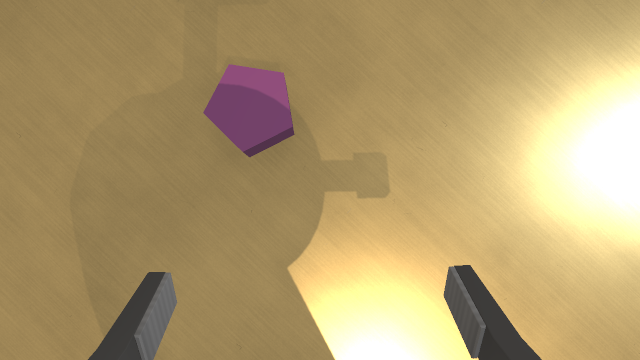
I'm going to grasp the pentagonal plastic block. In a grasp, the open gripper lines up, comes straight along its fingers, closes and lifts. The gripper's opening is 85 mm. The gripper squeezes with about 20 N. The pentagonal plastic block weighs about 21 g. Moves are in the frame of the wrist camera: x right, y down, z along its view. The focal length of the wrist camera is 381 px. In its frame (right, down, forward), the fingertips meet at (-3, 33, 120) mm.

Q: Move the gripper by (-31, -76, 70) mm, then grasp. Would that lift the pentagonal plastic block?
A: Yes.
